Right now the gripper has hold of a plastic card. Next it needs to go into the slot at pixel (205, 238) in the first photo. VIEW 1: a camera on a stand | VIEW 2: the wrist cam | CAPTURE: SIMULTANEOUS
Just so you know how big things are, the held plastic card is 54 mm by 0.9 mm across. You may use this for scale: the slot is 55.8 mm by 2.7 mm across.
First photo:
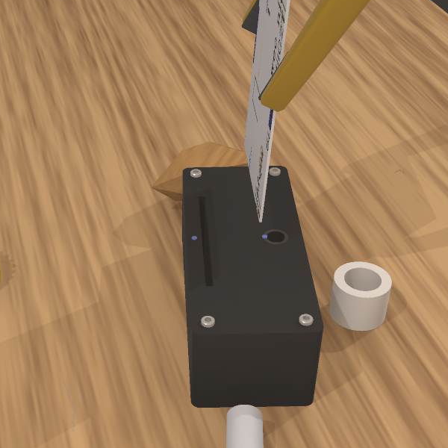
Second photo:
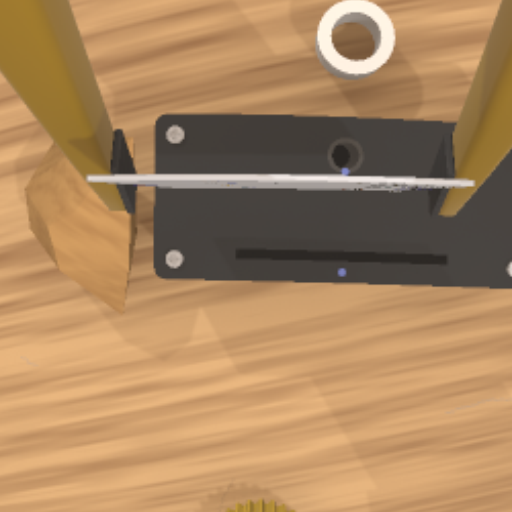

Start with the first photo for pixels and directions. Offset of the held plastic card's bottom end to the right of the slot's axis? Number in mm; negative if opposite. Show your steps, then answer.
Tip at (252, 181), slot at (205, 238)
Gap along the axis ≈ 14.8 mm
Pushed straight in, it lands at (250, 213)
Its miss has a component of 43.8 px to the right
Scale that way ≈ 2.64 px/mm
Offset = 43.8 / 2.64 = 16.6 mm
Final answer: 16.6
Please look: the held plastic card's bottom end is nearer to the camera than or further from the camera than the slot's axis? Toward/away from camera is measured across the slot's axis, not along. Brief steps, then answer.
Tip at (252, 181), slot at (205, 238)
Gap along the axis ≈ 14.8 mm
Pushed straight in, it lands at (250, 213)
Its miss has a component of 26.4 px further from the camera
Scale that way ≈ 1.55 px/mm
Offset = 26.4 / 1.55 = 17.0 mm
Final answer: Further
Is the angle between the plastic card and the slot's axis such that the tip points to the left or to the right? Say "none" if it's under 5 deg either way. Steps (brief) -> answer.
Tip at (252, 181)
50 mm back along its center line: (266, 57)
If it were straight, that would be at (260, 57)
The difference has a component of 6.8 px to the right
At about 2.96 px/mm, that's 6.8 / 2.96 = 2.3 mm
Its back end leans asin(2.3 / 50) = 3° that way, so its tip points to the left
Final answer: none
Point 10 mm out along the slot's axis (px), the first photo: (205, 216)
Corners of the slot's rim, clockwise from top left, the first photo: (198, 196), (205, 196), (213, 286), (205, 286)
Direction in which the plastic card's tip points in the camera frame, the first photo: [-0.02, 0.79, 0.62]
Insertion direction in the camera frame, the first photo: [0.02, 0.78, 0.63]
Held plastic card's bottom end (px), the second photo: (285, 186)
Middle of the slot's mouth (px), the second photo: (342, 256)
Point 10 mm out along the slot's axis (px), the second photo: (345, 261)
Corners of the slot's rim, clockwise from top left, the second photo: (235, 248), (447, 255), (447, 265), (235, 258)
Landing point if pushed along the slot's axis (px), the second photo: (285, 185)
